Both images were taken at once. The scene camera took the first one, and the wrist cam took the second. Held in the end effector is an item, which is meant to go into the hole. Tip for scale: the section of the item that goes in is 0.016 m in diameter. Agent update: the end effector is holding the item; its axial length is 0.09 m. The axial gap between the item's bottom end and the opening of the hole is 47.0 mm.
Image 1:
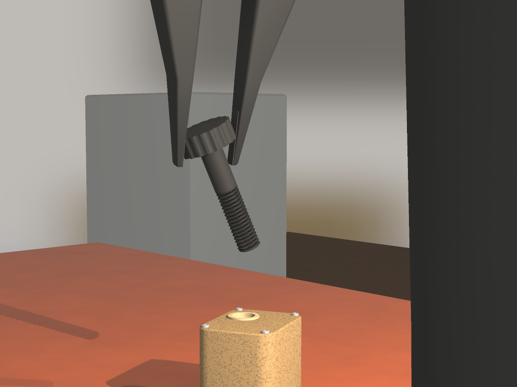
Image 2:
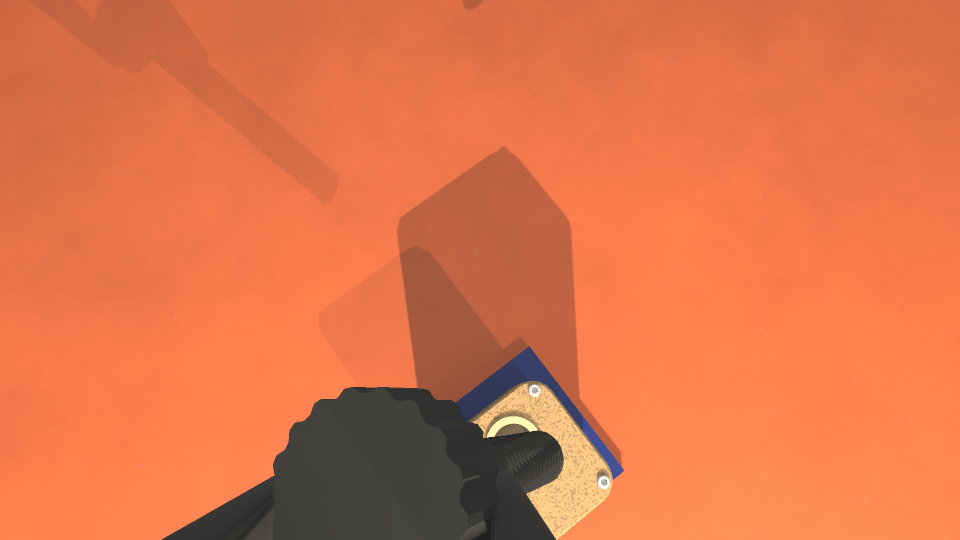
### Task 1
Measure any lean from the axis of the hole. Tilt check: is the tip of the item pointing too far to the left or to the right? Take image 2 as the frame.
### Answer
right
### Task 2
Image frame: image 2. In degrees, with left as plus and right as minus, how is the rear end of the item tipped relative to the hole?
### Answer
+24°
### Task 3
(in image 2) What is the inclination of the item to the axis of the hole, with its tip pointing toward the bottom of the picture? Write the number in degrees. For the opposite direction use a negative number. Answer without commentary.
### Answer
0
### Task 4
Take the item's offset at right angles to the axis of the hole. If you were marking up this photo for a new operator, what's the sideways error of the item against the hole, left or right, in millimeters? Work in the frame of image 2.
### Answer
Right, 5 mm
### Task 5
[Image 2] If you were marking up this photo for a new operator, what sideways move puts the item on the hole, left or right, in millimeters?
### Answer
Left, 5 mm
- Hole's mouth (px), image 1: (243, 315)
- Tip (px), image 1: (249, 247)
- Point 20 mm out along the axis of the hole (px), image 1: (243, 286)
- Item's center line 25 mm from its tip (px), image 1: (236, 214)
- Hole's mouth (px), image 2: (513, 445)
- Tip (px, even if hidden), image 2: (539, 457)
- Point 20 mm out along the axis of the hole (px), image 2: (516, 450)
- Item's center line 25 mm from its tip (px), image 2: (508, 466)
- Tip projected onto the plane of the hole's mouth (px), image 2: (527, 444)
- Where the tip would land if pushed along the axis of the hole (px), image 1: (249, 314)
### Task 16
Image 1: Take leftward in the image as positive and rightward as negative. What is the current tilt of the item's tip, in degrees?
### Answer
-21°
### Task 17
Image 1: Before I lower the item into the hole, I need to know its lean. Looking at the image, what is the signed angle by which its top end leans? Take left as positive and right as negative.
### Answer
21°
